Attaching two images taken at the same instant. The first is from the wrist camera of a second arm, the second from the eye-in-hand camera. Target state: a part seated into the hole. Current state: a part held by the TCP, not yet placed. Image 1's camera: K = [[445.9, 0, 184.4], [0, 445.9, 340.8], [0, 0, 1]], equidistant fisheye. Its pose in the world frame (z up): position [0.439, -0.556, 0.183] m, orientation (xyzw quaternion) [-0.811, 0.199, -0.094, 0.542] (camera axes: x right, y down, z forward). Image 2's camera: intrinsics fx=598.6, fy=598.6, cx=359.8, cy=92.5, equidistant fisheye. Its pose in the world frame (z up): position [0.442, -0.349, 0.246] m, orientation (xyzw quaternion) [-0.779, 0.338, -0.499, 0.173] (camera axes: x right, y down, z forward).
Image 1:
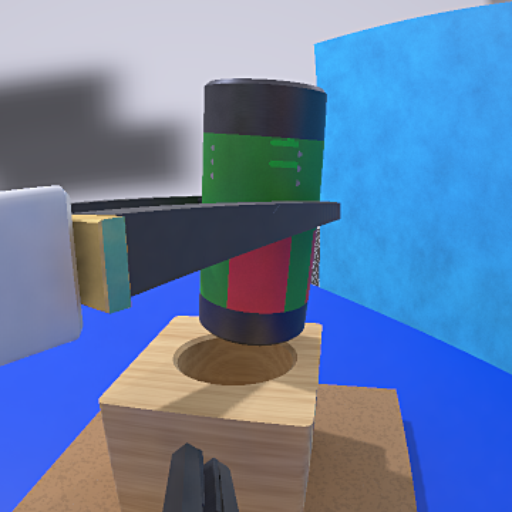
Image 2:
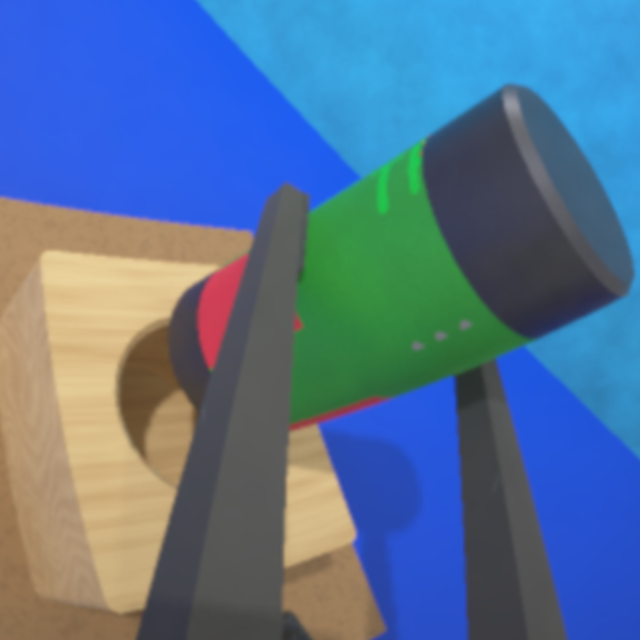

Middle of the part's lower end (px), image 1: (251, 322)
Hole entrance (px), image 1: (235, 355)
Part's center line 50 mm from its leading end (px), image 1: (259, 218)
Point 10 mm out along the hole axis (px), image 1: (234, 335)
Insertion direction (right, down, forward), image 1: [0.06, 0.92, 0.39]
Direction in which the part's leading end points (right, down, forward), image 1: [-0.01, 0.88, 0.47]
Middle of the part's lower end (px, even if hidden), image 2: (237, 358)
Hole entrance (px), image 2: (207, 404)
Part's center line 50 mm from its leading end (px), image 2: (367, 298)
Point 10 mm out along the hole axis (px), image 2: (224, 395)
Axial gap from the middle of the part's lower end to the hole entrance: 12.6 mm
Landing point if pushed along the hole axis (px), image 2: (215, 371)
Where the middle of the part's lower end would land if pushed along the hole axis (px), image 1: (251, 346)
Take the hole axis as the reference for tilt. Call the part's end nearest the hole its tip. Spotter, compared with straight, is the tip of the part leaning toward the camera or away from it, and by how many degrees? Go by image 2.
Toward the camera, 4°
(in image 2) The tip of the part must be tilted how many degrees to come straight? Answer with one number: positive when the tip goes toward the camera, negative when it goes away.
-4°
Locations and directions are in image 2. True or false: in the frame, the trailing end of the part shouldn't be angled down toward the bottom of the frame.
True
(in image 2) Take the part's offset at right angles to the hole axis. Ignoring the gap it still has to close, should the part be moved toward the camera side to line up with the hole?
Yes
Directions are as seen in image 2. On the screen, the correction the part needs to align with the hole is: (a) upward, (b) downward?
(b) downward
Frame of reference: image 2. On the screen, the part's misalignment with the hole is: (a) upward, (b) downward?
(a) upward
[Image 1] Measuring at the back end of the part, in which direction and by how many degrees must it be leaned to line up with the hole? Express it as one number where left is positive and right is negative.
+5°
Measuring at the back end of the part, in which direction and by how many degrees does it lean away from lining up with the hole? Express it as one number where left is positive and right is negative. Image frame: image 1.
-5°
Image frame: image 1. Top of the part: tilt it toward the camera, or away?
Away
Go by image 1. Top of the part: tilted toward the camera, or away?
Toward
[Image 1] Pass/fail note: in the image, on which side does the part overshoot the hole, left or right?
Right
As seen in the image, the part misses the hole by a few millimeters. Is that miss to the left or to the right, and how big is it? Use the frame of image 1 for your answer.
To the right, 8.0 mm
